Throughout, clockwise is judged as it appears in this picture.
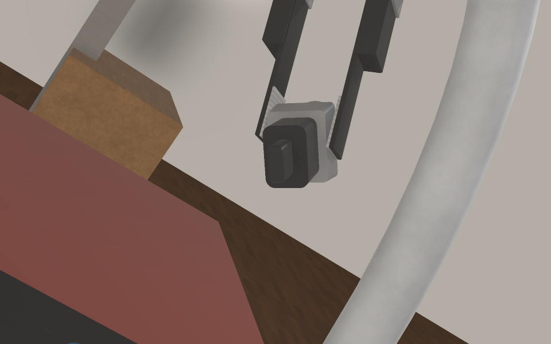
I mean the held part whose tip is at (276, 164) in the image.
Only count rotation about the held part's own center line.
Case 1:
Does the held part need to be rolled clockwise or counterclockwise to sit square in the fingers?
Clockwise
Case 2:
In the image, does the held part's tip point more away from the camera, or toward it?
Toward
